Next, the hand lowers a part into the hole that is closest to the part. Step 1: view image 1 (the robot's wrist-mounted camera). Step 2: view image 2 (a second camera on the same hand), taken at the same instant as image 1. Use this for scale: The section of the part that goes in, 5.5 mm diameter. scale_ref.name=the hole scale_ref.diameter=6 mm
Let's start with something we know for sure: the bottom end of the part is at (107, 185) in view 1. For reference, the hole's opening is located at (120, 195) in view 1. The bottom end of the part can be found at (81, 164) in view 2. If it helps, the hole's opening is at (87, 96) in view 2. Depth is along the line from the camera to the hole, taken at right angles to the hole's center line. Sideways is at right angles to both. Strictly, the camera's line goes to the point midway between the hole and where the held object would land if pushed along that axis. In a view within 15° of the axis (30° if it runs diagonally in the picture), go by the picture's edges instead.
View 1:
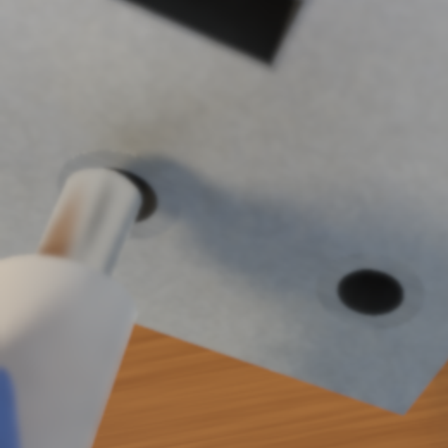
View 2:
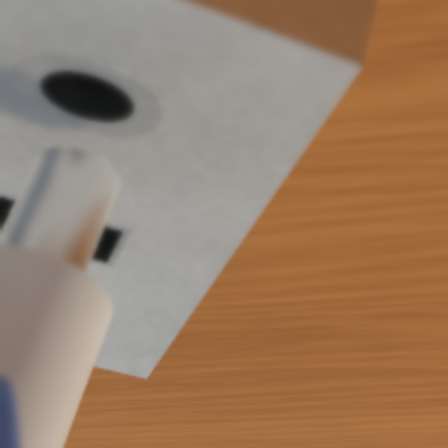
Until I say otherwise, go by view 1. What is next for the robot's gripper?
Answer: Tilt the part's back end 3° left and 9° toward the camera, pivoting on its leading end. Shift the part 1.2 mm right and 3.7 mm away from the camera. Then guide it straight in.
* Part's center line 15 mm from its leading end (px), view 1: (42, 345)
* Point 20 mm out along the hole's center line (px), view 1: (33, 381)
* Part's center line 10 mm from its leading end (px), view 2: (31, 281)
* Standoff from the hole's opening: 3.1 mm
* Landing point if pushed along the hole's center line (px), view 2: (95, 127)
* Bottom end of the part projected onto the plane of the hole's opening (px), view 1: (119, 160)
